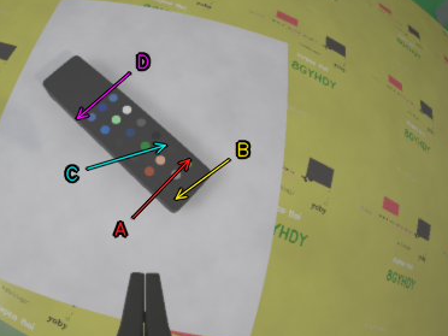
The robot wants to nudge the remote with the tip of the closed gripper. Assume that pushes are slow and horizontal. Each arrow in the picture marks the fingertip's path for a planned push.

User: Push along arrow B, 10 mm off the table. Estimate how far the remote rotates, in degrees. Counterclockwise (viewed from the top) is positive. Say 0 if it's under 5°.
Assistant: -19
